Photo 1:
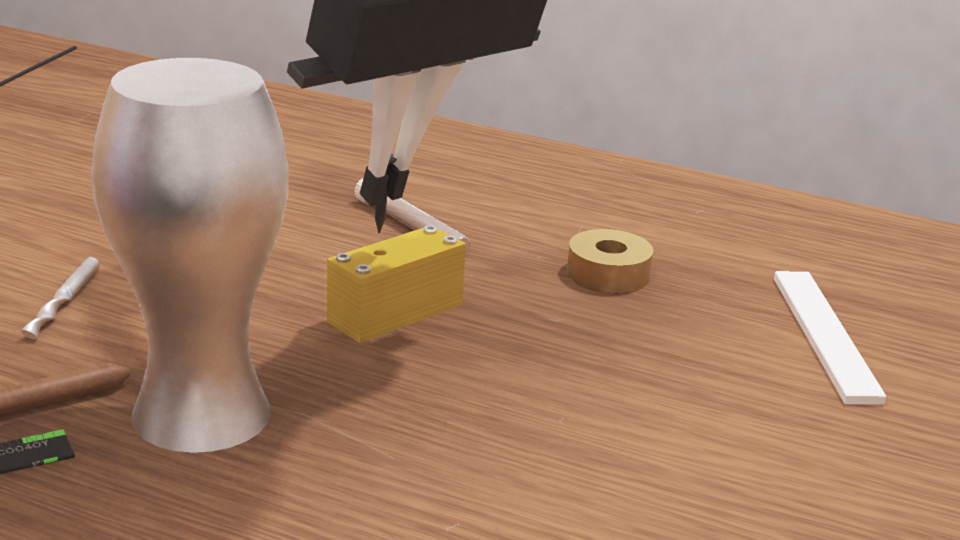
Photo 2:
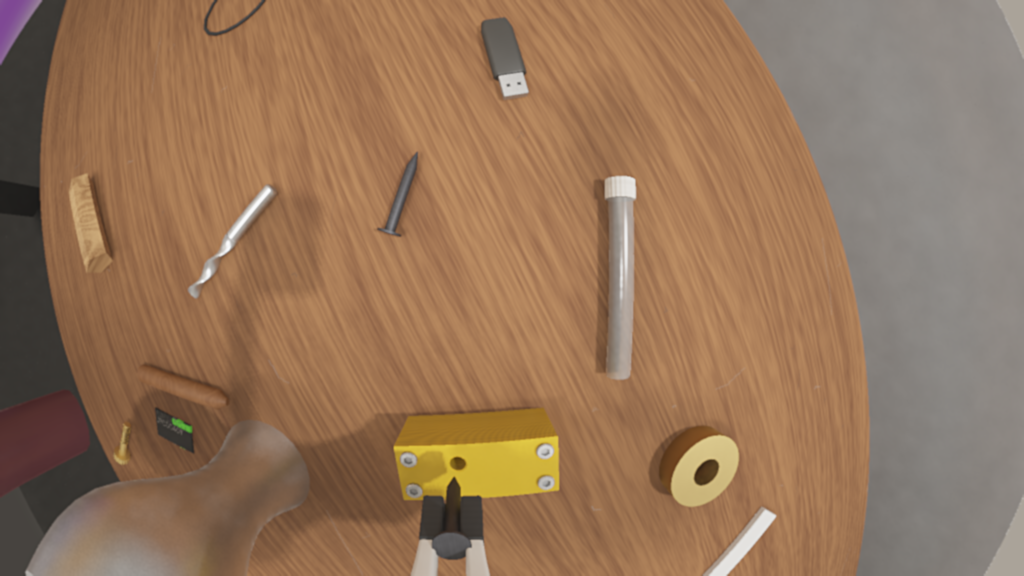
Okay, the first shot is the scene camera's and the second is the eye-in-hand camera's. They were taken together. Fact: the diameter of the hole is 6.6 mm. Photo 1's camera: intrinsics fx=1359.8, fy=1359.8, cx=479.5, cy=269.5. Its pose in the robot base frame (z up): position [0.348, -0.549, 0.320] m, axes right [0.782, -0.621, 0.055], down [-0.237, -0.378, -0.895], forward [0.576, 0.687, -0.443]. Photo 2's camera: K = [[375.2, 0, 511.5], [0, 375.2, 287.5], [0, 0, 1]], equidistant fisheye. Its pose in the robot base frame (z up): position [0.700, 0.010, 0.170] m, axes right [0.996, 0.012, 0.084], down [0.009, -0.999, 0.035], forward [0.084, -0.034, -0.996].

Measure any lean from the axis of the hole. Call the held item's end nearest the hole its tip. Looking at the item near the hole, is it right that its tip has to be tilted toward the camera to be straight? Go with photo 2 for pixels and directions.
No
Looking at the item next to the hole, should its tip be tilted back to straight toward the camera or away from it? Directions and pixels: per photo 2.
Its tip should be tilted back away from the camera.
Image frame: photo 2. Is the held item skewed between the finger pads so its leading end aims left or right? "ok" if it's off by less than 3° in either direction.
ok
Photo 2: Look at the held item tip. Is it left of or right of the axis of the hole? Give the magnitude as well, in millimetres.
left, 1 mm
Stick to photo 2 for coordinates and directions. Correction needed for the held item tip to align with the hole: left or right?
right
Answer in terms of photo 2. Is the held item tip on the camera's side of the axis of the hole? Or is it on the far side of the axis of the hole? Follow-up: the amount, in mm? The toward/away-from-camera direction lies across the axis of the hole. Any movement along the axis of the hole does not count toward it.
0 mm
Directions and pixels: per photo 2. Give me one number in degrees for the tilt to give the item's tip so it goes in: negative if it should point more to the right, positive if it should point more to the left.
-2°
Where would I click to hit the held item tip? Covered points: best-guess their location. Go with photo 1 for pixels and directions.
(379, 233)
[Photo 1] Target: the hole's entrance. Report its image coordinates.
(379, 252)
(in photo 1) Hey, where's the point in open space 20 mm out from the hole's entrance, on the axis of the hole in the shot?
(380, 214)
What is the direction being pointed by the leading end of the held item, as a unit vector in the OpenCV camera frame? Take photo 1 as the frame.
[-0.10, 0.89, 0.45]
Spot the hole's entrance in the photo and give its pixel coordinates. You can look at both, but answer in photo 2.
(457, 464)
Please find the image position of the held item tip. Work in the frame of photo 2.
(454, 477)
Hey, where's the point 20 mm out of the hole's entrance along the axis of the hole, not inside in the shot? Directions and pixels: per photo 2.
(454, 490)
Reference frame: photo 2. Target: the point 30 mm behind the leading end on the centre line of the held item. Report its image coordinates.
(452, 527)
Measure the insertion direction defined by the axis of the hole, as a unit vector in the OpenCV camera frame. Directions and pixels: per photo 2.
[-0.08, -0.03, 1.00]
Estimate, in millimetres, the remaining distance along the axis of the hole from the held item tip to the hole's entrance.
10 mm
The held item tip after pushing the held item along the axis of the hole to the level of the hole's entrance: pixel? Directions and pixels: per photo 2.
(455, 464)
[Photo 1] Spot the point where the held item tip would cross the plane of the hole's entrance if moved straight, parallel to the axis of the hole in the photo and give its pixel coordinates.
(378, 252)
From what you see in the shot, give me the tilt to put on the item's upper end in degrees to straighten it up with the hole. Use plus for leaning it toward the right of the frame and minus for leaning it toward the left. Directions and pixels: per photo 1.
-3°
